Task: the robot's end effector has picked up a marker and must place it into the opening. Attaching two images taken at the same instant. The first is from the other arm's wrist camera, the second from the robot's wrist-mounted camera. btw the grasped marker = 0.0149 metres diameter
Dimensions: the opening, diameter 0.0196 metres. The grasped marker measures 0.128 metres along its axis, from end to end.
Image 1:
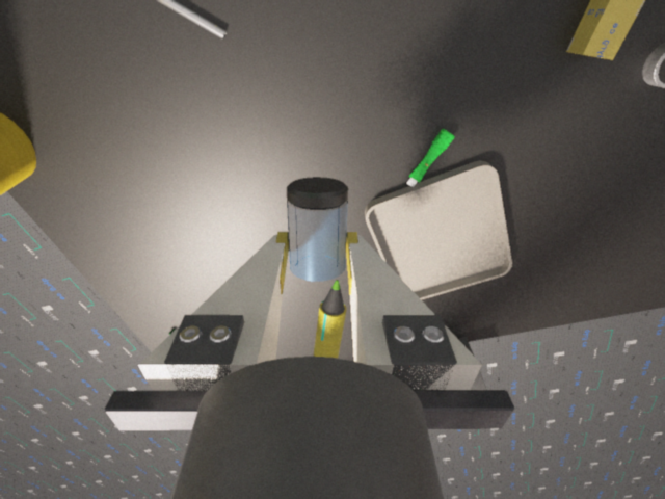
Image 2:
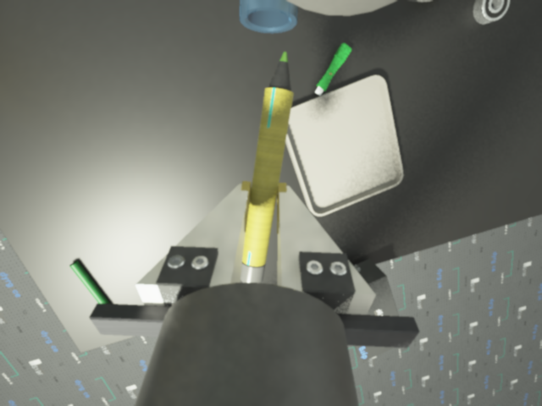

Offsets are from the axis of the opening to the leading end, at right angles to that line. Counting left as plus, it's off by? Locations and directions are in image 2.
-8.9 mm

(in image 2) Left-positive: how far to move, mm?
8.9 mm

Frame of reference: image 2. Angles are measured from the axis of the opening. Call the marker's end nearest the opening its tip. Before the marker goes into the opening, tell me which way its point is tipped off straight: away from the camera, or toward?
Toward

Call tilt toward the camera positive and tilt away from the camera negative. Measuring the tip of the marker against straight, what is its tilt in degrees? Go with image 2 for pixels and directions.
+3°

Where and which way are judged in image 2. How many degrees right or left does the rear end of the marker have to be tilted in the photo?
6° right.

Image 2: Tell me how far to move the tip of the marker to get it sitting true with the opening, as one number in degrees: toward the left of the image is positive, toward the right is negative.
6°

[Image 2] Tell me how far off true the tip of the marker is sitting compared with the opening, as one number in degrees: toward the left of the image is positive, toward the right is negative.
-6°

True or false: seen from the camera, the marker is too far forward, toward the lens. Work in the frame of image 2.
False

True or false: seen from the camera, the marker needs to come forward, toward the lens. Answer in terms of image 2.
True

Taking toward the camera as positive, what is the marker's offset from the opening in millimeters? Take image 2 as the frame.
-6.4 mm
